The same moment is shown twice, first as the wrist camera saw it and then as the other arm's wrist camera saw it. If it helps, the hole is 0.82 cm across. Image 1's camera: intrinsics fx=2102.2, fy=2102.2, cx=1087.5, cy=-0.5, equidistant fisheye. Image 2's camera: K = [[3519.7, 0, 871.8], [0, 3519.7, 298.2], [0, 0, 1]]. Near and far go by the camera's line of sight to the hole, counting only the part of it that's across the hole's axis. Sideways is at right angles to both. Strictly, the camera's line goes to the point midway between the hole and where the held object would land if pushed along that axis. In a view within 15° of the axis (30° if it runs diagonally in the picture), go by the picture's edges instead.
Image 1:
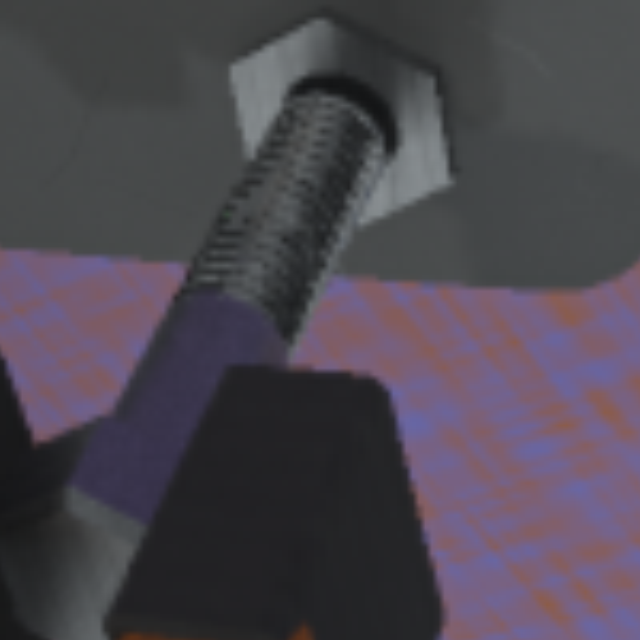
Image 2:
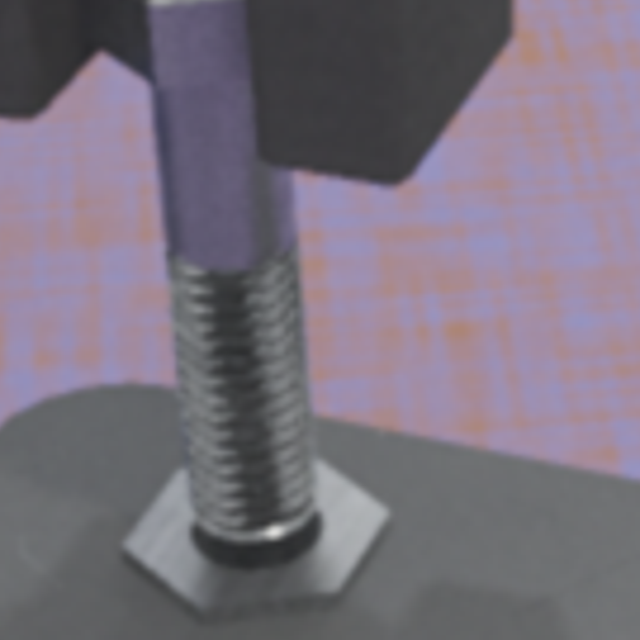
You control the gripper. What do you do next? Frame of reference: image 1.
It's lined up and straight, so push it straight in.
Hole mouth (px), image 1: (339, 125)
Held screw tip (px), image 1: (330, 142)
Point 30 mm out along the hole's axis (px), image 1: (175, 442)
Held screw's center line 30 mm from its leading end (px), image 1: (164, 466)
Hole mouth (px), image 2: (257, 528)
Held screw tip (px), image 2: (254, 504)
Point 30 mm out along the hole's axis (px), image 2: (221, 113)
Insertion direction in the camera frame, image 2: [-0.03, 0.82, 0.56]
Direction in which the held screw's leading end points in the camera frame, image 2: [-0.03, 0.82, 0.56]
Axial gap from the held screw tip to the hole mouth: 2 mm
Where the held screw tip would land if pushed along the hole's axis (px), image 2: (256, 528)
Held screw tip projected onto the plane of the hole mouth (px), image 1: (339, 125)
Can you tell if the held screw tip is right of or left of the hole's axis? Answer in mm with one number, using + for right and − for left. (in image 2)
0
